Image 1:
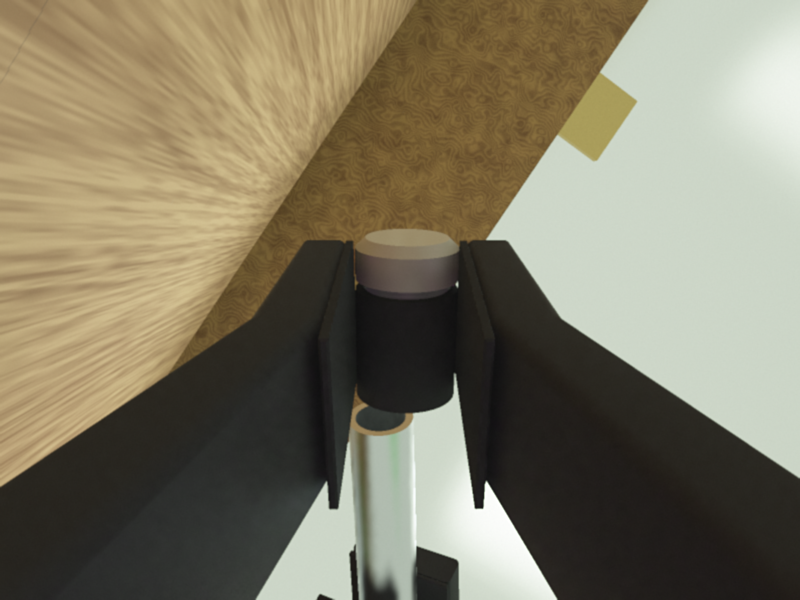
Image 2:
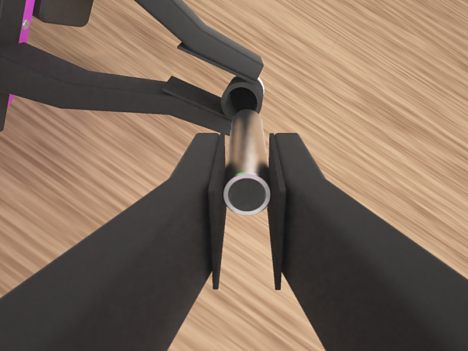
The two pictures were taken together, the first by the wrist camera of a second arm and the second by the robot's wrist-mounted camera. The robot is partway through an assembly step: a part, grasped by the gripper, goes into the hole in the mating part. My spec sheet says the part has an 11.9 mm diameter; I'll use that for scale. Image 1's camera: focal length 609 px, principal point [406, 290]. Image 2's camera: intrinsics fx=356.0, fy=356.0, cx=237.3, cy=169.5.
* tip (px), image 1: [380, 417]
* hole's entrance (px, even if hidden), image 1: [405, 390]
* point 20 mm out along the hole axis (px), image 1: [403, 492]
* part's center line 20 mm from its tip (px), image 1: [384, 506]
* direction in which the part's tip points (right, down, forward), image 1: [-0.02, -0.93, -0.36]
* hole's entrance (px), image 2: [241, 103]
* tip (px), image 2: [247, 124]
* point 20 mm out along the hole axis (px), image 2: [235, 117]
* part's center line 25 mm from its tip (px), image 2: [247, 147]
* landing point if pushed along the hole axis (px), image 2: [248, 118]
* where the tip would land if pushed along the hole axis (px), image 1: [380, 376]
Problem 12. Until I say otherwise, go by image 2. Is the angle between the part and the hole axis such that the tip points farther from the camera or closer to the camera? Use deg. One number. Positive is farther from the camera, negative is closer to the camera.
1.4
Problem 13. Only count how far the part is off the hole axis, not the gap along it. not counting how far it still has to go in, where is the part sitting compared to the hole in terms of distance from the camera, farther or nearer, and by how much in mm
farther, 5 mm
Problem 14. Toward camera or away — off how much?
5 mm away from the camera.
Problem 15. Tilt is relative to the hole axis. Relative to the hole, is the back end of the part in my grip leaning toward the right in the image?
Yes
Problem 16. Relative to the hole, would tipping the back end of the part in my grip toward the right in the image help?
No
